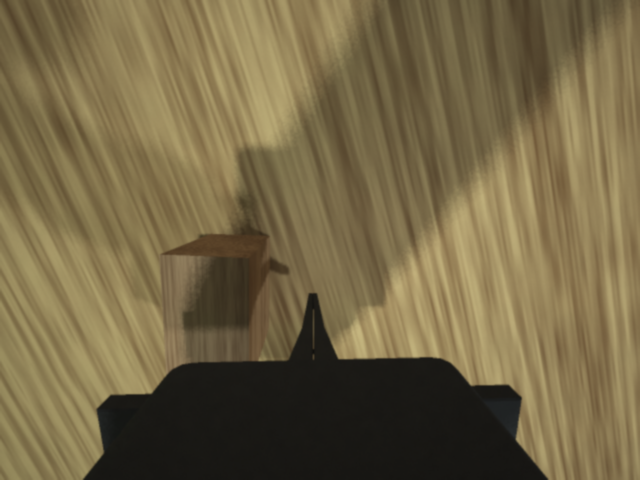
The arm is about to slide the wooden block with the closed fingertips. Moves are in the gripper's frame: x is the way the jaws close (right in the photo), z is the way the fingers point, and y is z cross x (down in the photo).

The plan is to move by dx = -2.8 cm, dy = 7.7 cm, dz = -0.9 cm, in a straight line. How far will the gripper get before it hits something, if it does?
All the way

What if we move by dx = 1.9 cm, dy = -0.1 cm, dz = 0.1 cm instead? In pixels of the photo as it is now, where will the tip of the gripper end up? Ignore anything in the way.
(341, 293)

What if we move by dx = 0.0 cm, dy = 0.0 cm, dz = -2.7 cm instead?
(313, 314)
